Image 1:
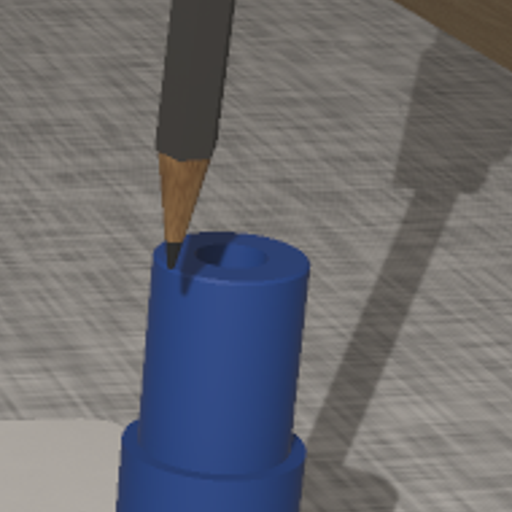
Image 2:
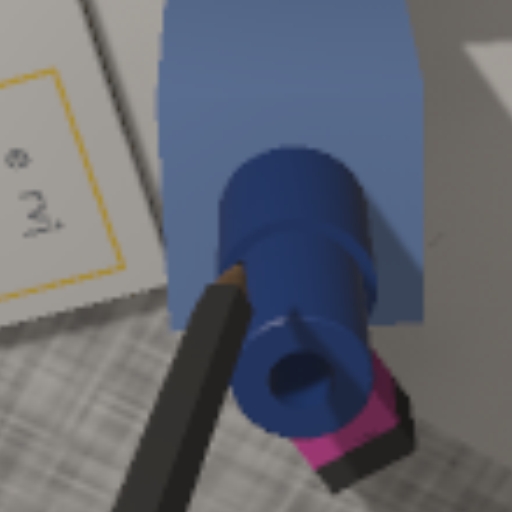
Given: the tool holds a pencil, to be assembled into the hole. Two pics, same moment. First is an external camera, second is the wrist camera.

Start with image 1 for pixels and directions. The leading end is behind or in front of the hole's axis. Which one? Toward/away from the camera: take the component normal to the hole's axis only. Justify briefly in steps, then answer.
Image 1: leading end at (170, 267), hole at (231, 255)
Image 2: leading end at (241, 262), hole at (302, 380)
Let g be the gap along the axis, d the offset away from image 1's camera, and s the offset to the right in image 1
s ≈ -7.1 mm
In image 1 it looks -2.0 mm out along the axis: 0.94 g + 0.33 d = -2.0
In image 2 it looks -7.0 mm across the axis (right is positive): 0.59 d - 0.8 s = -7.0
Solving: g = 5.4 mm, d = -21.5 mm
Answer: in front
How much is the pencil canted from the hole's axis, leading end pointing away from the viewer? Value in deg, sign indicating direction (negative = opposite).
+10
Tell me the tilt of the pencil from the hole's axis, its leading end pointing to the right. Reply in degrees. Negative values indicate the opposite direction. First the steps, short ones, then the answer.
Leading end at (170, 267)
30 mm back along its center line: (199, 38)
If it were straight, that would be at (192, 22)
The difference has a component of 8.8 px to the right
At about 8.97 px/mm, that's 8.8 / 8.97 = 1.0 mm
Its back end leans asin(1.0 / 30) = 2° that way, so its leading end points to the left
Answer: -2
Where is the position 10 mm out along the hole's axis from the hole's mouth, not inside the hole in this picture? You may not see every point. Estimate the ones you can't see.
(238, 180)
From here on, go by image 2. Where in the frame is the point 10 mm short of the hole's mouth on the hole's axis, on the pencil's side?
(304, 418)
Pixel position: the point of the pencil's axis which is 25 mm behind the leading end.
(213, 337)
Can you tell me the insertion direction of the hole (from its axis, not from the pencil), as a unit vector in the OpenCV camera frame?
[0.05, -0.47, 0.88]
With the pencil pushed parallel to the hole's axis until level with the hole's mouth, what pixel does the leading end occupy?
(241, 243)
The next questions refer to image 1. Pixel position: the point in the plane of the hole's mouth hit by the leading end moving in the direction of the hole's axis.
(167, 310)
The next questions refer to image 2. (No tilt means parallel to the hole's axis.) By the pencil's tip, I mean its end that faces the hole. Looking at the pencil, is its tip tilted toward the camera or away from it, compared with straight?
away
